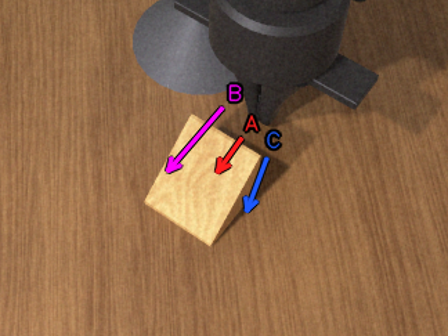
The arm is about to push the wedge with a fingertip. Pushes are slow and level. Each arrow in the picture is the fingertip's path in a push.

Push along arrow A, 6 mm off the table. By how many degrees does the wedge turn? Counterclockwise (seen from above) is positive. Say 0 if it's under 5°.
0

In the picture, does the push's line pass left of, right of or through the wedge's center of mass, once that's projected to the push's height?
Through it

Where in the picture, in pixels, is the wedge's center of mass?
(207, 177)

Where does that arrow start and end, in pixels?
From (241, 138) to (218, 171)
